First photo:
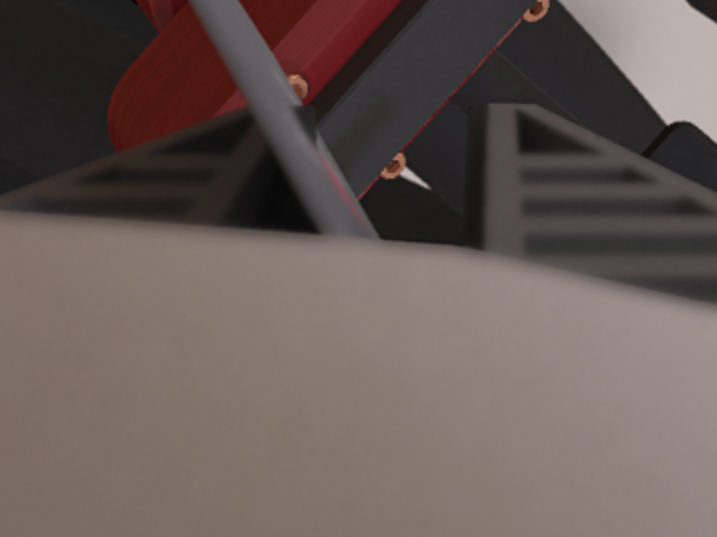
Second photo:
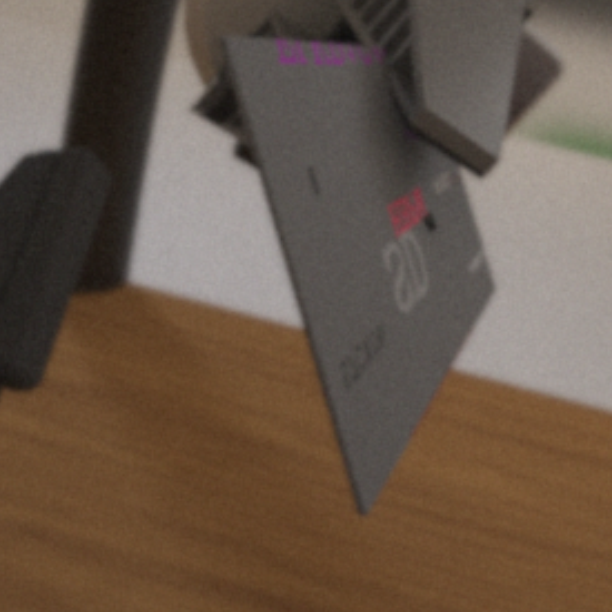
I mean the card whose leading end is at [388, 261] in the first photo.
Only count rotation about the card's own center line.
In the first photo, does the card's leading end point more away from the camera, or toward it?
Away
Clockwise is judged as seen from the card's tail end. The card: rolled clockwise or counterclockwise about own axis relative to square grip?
Counterclockwise
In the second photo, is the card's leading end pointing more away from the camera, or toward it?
Toward
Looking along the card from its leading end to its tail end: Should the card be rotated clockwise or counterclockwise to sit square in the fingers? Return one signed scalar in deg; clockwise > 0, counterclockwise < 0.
-30
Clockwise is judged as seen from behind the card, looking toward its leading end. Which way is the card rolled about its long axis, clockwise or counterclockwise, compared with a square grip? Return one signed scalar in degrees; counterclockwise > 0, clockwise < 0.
30
